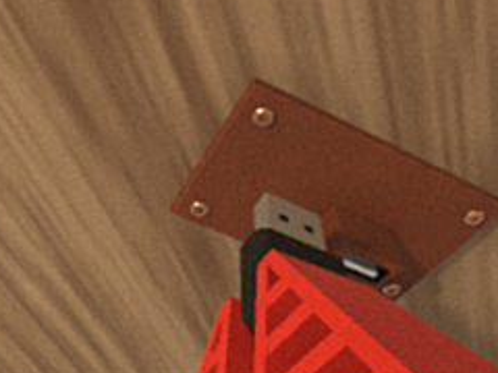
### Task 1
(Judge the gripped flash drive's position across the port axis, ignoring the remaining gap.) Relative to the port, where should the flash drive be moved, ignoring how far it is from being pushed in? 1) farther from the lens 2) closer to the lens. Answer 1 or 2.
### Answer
1
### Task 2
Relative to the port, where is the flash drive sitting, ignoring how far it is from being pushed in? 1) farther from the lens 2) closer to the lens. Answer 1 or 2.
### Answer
2
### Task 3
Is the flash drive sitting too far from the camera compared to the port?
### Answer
No
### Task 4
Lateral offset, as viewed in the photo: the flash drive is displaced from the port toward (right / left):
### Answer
Left
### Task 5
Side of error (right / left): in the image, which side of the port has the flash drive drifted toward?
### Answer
Left
